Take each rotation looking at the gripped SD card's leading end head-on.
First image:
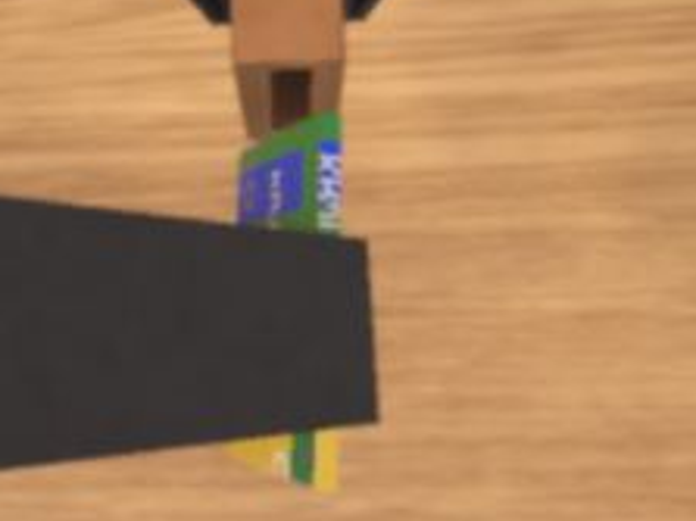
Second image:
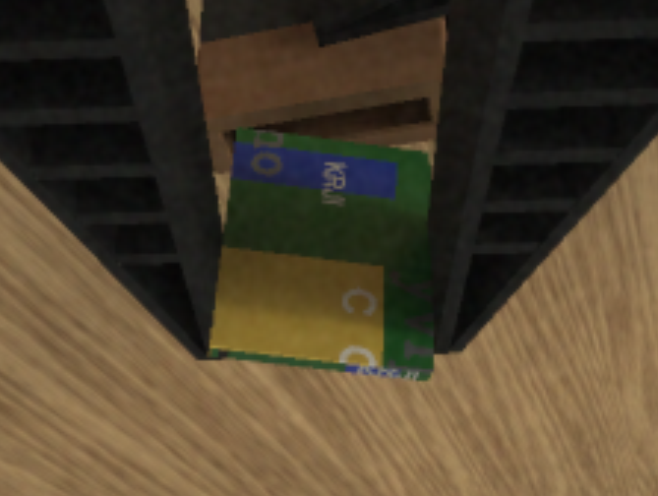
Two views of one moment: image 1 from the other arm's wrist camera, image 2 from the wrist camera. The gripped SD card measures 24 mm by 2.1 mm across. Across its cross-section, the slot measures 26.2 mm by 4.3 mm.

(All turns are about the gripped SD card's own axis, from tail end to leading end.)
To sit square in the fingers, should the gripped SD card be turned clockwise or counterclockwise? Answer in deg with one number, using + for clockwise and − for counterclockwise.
9.5
